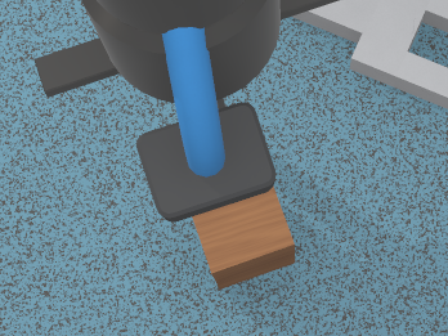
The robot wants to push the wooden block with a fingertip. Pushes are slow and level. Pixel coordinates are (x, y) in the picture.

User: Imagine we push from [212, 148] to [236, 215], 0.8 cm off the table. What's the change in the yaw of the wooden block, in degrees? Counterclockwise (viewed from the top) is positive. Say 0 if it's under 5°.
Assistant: 0
